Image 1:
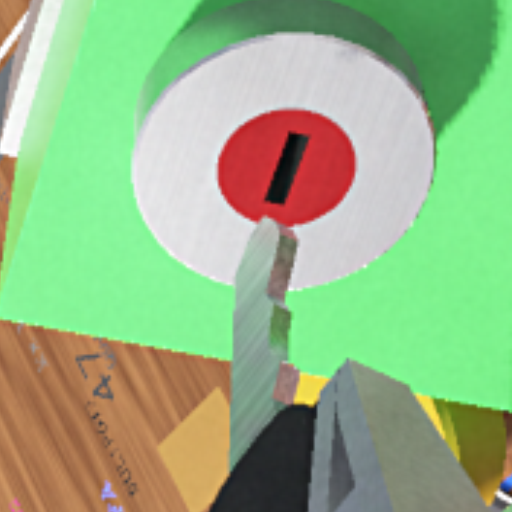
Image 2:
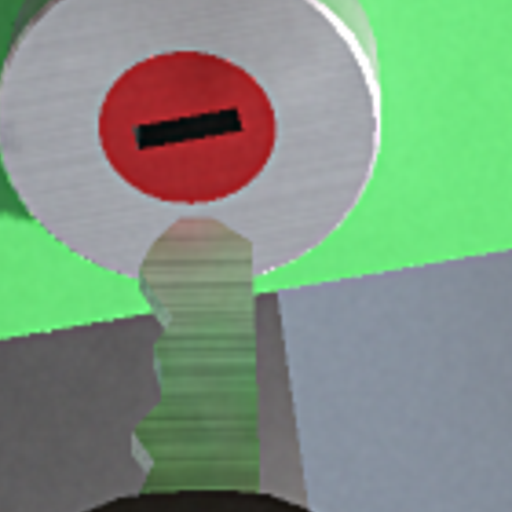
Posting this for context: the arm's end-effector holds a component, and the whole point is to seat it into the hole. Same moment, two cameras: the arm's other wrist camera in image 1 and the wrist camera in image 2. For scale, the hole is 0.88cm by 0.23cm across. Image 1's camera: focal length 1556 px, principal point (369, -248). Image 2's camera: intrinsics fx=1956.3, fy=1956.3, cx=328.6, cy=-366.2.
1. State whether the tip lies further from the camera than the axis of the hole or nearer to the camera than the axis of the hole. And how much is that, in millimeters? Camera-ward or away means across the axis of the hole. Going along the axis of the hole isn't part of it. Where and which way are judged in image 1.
0 mm
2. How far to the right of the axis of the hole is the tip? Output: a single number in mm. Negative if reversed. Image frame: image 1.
-3
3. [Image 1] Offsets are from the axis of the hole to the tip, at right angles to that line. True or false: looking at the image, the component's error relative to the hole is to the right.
False
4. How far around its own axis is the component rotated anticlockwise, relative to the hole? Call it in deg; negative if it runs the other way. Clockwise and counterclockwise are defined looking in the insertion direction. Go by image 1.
-13.5
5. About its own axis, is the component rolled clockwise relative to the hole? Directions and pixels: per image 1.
yes
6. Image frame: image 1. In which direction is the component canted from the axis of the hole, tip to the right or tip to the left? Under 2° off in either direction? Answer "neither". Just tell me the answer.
right
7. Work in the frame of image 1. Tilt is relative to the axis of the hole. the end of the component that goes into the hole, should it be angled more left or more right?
left
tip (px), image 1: (266, 229)
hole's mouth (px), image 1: (286, 168)
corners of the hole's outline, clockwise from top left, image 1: (289, 131), (310, 135), (284, 205), (263, 201)
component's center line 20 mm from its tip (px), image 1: (265, 383)
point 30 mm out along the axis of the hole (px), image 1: (312, 378)
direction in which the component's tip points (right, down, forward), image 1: [-0.06, -0.37, 0.93]
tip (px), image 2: (195, 228)
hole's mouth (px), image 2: (187, 128)
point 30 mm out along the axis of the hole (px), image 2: (159, 384)
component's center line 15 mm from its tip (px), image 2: (195, 367)
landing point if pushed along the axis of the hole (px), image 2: (203, 153)
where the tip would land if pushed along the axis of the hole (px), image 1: (260, 169)
